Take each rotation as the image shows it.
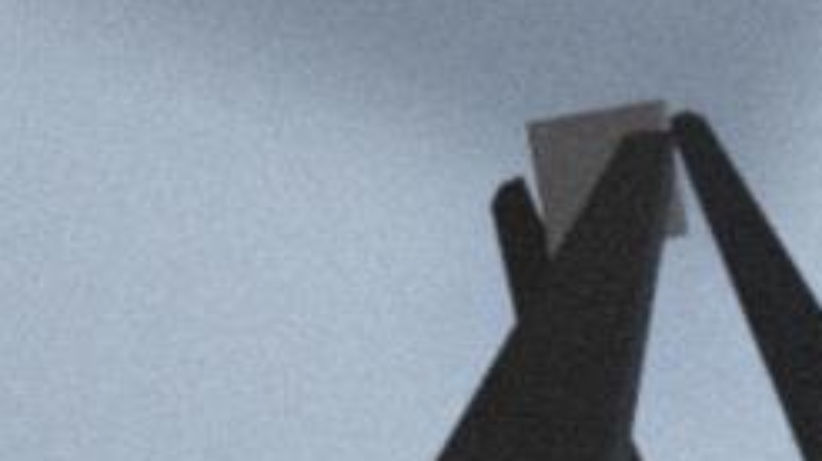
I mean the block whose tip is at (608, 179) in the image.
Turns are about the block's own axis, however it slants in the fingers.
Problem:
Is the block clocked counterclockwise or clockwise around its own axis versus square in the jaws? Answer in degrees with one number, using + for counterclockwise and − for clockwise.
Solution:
-12
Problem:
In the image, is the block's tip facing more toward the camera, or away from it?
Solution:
Toward
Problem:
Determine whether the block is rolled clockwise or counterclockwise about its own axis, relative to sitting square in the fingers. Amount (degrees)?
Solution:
12° clockwise
